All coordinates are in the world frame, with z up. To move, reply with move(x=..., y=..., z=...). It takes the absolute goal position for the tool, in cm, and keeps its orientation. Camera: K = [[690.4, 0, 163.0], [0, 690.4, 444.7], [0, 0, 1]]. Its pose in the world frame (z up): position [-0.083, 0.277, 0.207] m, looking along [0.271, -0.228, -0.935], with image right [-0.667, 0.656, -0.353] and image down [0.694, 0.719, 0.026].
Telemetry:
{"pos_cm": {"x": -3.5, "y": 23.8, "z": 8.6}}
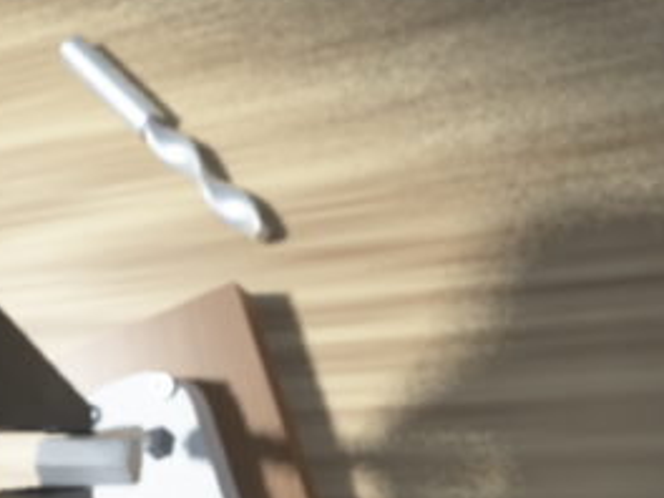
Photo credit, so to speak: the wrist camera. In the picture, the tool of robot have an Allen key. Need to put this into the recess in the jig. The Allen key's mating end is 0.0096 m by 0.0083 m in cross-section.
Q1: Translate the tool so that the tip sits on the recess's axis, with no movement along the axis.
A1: move(x=-3.5, y=23.9, z=8.6)
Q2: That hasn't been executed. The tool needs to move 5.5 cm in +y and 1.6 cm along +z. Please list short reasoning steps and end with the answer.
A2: Now at {"x": -3.5, "y": 23.8, "z": 8.6}
Move by {"x": 0.0, "y": 5.5, "z": 1.6}
x: -3.5 + 0.0 = -3.5
y: 23.8 + 5.5 = 29.3
z: 8.6 + 1.6 = 10.2
=> move(x=-3.5, y=29.3, z=10.2)
